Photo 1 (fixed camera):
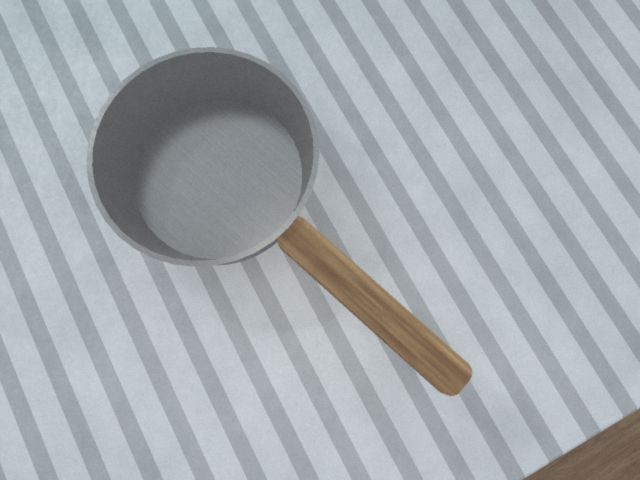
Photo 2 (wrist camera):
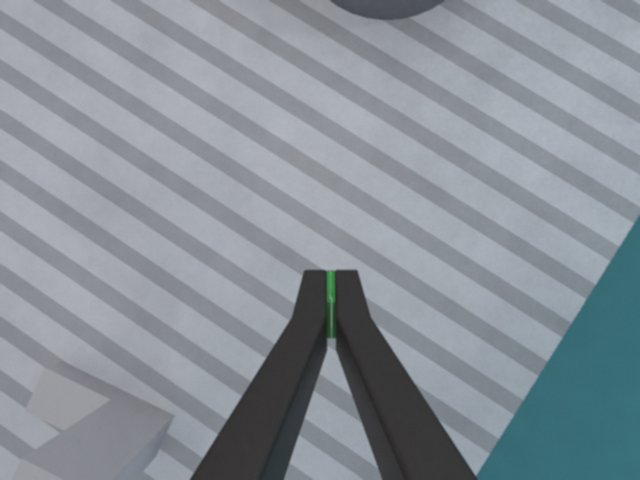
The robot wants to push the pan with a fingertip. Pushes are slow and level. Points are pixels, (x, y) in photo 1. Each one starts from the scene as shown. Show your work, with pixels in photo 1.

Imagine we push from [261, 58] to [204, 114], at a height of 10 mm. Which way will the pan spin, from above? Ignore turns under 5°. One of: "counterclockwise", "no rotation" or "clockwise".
Center of mass: [224, 179]
Looking along the push, its line passes 47 mm right of the center of mass.
Pushing on the right turns it counterclockwise.
Answer: counterclockwise

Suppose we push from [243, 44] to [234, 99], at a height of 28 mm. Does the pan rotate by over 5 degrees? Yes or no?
Center of mass: [224, 179]
The line of the push goes through the center of mass.
That leaves almost no lever to turn it.
Answer: No
